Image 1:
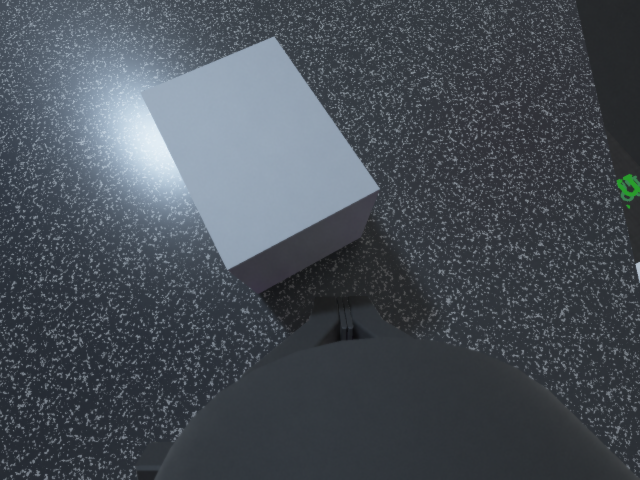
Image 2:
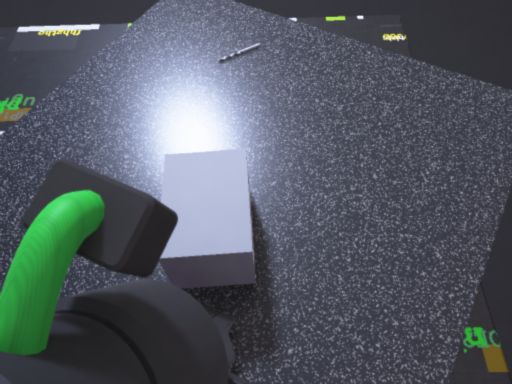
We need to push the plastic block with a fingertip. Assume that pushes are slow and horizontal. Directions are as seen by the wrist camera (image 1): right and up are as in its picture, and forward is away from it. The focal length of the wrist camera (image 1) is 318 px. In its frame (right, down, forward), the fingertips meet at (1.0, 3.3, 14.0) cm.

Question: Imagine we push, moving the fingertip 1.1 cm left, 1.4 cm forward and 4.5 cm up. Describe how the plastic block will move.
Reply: It slides, and turns counterclockwise by about 10° (seen from above).

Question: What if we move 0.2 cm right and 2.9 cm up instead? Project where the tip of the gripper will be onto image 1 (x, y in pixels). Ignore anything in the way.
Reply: (346, 249)

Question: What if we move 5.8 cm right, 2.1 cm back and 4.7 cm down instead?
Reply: (501, 452)

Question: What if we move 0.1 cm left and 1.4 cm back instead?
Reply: (341, 323)

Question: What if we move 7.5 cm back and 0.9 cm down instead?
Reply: (367, 447)
